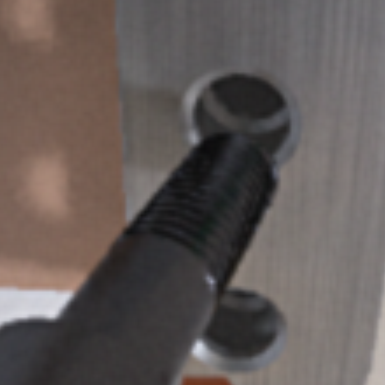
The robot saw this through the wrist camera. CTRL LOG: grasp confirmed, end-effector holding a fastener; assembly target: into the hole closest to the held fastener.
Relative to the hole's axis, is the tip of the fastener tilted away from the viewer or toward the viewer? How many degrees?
Toward, 2 degrees
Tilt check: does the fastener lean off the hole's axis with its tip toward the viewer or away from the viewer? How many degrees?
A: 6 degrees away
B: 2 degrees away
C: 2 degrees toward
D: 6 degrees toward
C
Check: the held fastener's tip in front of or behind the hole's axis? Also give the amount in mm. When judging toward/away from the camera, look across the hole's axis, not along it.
Behind, 5 mm
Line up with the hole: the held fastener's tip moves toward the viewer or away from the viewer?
Toward
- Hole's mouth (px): (240, 124)
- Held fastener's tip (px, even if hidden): (233, 174)
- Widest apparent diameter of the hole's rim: 101 px
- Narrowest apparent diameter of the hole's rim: 91 px
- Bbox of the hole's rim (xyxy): [190, 77, 290, 169]
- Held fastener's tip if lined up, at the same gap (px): (233, 147)
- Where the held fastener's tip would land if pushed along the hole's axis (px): (239, 149)
